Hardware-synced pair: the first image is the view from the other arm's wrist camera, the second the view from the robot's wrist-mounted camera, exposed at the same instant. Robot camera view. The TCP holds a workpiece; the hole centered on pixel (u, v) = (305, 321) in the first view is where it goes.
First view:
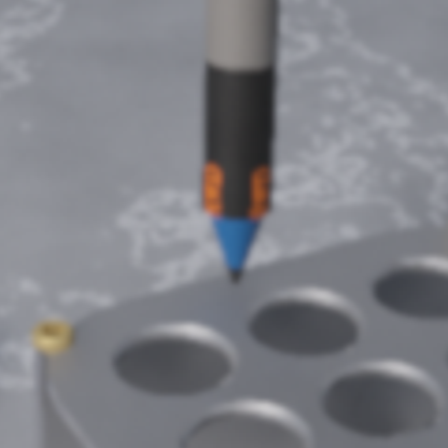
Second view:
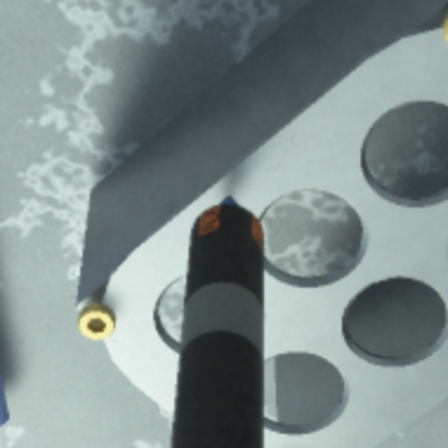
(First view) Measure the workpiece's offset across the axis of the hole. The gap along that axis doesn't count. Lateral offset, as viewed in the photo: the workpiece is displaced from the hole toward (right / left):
Left

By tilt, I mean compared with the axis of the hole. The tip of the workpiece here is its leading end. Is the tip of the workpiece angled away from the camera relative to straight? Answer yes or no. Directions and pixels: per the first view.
no

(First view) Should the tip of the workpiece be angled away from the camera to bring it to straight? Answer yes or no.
yes

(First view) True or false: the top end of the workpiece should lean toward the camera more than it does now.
True

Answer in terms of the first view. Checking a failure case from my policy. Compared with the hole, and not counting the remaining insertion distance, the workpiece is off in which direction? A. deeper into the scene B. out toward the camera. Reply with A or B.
A
